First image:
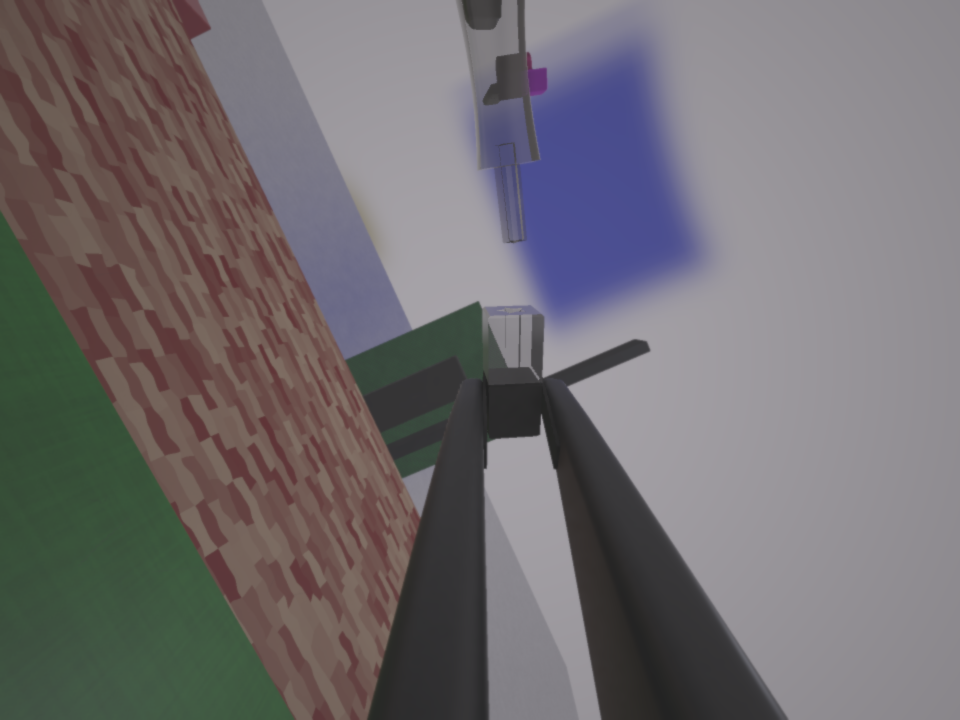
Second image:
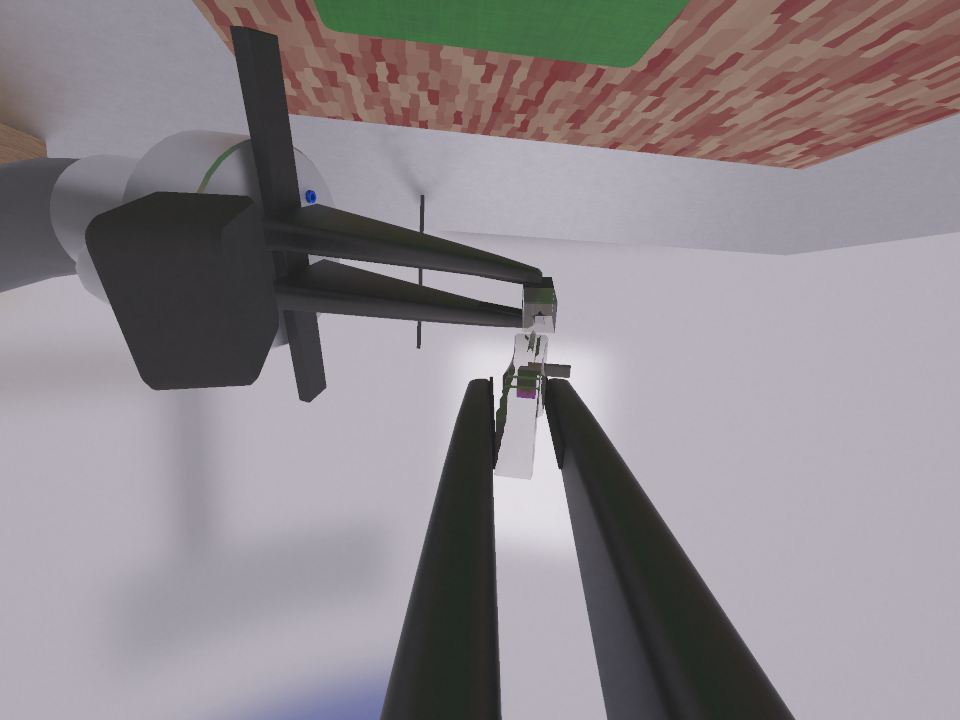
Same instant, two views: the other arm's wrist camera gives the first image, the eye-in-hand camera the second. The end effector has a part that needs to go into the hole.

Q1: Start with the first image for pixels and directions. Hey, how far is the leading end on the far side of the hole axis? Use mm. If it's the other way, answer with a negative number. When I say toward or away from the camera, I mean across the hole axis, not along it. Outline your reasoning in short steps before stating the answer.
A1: The first image: leading end at (515, 241), hole at (511, 310)
The second image: leading end at (533, 336), hole at (539, 318)
Let g be the gap along the axis, d the offset away from the first image's camera, and s the offset to the right in the first image
s ≈ 0.5 mm
In the first image it looks 11.5 mm out along the axis: 0.98 g + 0.19 d = 11.5
In the second image it looks -2.3 mm across the axis (right is positive): 0.94 d - 0.34 s = -2.3
Solving: g = 12.2 mm, d = -2.3 mm
Answer: -2.3
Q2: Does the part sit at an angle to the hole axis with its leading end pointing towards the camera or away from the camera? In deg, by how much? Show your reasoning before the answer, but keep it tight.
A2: If it were straight, the part would be seen about 88° from end-on
It's seen about 82° from end-on
Its tail end leans 88 - 82 = 6° towards the camera, so its leading end points away from the camera
Answer: Away, 6°
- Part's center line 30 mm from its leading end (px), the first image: (492, 19)
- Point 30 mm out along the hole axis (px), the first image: (513, 124)
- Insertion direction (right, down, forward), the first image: [0.01, 0.95, 0.31]
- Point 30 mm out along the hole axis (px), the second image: (545, 371)
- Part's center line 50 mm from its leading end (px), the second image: (515, 438)
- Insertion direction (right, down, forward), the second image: [0.08, -0.50, 0.86]
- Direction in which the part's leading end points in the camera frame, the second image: [0.17, -0.37, 0.91]
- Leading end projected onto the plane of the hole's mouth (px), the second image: (531, 318)
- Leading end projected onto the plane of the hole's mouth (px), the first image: (514, 312)
